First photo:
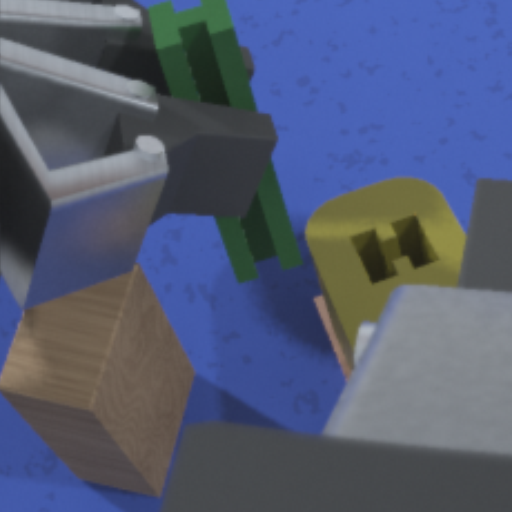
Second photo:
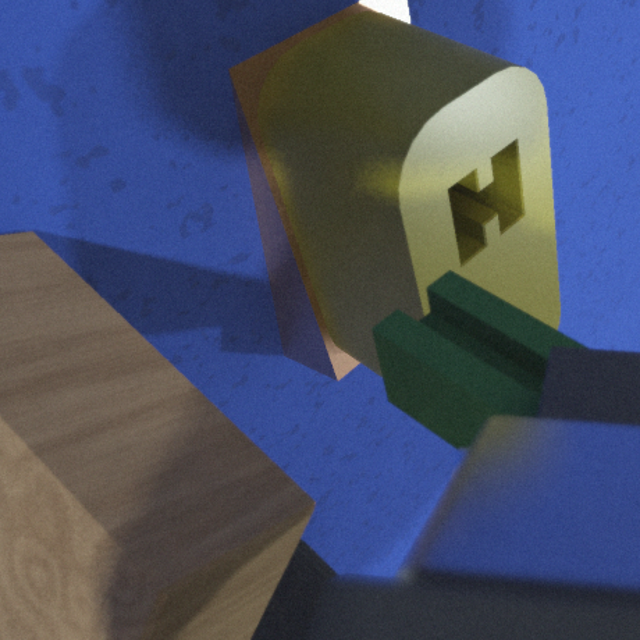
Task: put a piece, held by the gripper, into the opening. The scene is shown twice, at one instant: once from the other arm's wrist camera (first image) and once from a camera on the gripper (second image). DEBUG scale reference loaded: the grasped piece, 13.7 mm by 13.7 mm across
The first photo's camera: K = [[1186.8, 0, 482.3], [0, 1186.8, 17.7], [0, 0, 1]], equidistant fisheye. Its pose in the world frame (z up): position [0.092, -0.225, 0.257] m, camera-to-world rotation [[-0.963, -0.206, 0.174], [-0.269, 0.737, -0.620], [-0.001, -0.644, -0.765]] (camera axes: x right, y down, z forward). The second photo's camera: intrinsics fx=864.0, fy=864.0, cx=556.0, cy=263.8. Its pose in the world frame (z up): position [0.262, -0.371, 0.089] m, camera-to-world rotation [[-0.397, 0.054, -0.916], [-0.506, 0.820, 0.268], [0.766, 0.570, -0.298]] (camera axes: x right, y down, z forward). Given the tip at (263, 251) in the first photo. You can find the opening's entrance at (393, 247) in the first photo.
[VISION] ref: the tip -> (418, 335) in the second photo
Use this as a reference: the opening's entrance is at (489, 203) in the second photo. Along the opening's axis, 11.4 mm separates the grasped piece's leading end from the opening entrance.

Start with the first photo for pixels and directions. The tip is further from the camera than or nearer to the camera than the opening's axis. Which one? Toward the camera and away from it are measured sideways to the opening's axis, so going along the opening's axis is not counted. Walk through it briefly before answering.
The first photo: tip at (263, 251), opening at (393, 247)
The second photo: tip at (418, 335), opening at (489, 203)
Let g be the gap along the axis, d the offset away from the first photo's camera, and s the offset to the right in the first photo
s ≈ -26.3 mm
In the first photo it looks 4.8 mm out along the axis: 0.69 g + 0.72 d + 0.05 s = 4.8
In the second photo it looks -0.6 mm out along the axis: 0.82 g - 0.39 d + 0.41 s = -0.6
Solving: g = 11.3 mm, d = -2.3 mm
Answer: Nearer

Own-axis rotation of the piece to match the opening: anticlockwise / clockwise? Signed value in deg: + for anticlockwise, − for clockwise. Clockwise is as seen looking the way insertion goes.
3

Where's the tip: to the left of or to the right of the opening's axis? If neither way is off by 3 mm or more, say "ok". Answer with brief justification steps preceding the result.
Tip at (263, 251), opening at (393, 247)
Gap along the axis ≈ 11.4 mm
Pushed straight in, it lands at (276, 287)
Its miss has a component of 124.3 px to the left
Scale that way ≈ 4.73 px/mm
Offset = 124.3 / 4.73 = 26.3 mm
Answer: Left
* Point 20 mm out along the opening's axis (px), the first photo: (378, 180)
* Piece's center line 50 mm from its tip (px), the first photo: (202, 59)
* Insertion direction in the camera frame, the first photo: [0.10, 0.80, 0.59]
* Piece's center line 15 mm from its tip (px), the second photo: (504, 389)
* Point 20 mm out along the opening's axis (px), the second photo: (592, 254)
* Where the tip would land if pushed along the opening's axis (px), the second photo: (361, 299)

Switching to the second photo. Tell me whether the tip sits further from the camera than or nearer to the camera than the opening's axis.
Nearer

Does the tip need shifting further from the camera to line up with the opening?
Yes
